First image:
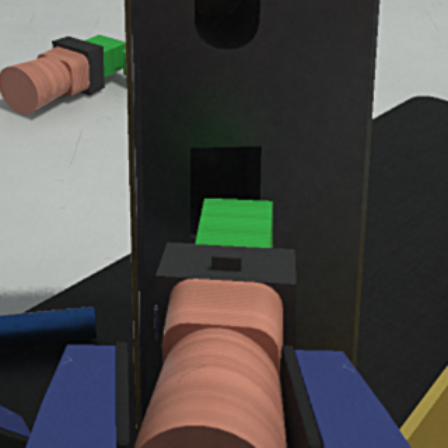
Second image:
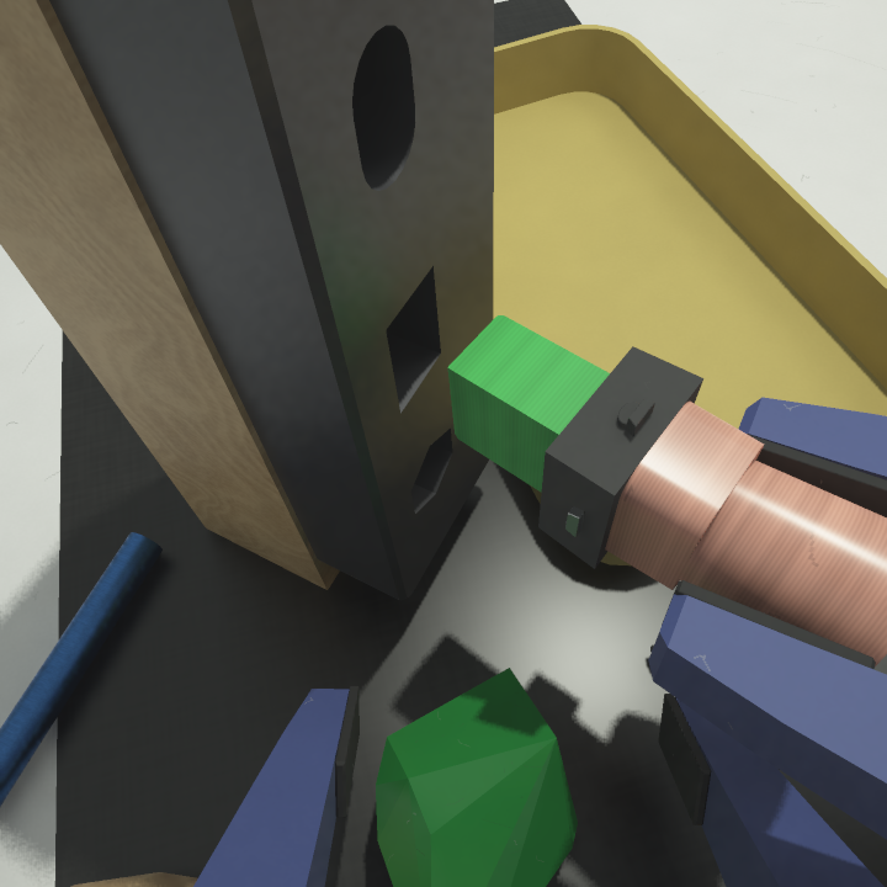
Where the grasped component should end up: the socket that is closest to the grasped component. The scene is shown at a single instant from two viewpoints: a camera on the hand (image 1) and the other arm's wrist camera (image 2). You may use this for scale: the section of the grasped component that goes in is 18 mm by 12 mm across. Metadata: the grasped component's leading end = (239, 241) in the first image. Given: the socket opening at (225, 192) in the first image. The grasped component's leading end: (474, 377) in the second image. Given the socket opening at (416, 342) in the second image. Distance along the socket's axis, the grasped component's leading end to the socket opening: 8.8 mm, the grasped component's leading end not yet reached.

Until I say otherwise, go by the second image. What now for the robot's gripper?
Tilt the grasped component's rear end 9 deg up in the image and 6 deg away from the camera, pivoting on its tip. Move the grasped component 1.7 mm up in the image and 5.1 mm toward the camera. Then slide it straight in.

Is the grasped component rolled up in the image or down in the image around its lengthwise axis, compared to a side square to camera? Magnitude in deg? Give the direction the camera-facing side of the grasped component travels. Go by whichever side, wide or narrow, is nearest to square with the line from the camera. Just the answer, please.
30 deg up

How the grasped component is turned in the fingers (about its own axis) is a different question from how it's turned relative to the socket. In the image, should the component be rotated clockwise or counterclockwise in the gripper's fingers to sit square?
clockwise

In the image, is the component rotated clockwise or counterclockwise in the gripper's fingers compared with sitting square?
counterclockwise
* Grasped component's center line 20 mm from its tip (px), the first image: (230, 307)
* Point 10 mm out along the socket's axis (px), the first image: (231, 220)
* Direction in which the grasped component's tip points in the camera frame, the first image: [0.19, -0.33, 0.92]
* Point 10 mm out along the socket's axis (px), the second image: (477, 365)
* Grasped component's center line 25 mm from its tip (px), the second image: (618, 463)
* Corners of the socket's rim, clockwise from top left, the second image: (433, 265), (441, 353), (400, 413), (385, 330)
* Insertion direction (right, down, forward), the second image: [-0.88, -0.37, 0.30]
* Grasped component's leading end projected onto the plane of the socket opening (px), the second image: (424, 357)
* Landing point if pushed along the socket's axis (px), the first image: (233, 216)
